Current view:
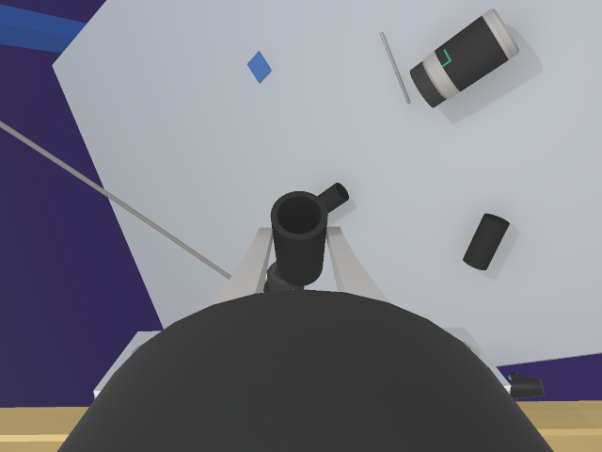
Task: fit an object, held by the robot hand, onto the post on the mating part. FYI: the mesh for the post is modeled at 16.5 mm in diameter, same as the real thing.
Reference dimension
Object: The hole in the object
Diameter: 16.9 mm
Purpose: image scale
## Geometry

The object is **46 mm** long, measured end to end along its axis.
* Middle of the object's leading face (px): (299, 265)
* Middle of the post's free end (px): (283, 272)
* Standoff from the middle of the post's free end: 10.8 mm
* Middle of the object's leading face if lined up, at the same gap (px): (282, 265)
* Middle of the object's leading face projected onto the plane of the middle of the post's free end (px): (299, 272)
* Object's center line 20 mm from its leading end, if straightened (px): (301, 250)
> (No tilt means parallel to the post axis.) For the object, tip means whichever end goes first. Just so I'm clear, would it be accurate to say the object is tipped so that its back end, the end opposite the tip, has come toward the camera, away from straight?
No
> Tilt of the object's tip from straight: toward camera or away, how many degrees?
Toward, 6°
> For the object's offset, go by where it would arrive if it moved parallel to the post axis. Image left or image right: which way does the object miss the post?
Image right
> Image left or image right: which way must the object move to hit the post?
Image left
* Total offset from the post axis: 8.2 mm
